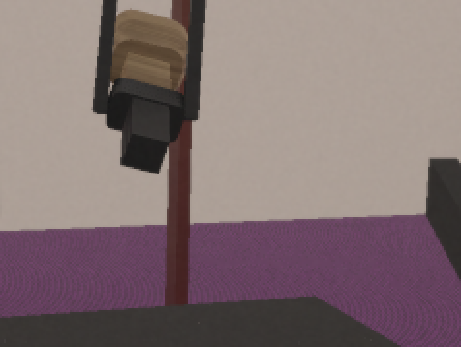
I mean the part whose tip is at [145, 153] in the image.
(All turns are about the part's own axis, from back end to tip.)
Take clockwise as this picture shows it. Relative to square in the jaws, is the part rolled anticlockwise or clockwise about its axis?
Clockwise
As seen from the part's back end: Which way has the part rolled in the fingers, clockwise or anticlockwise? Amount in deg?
Anticlockwise, 11.6 degrees
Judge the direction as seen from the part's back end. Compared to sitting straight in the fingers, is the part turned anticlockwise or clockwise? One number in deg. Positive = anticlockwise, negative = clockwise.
+11.6
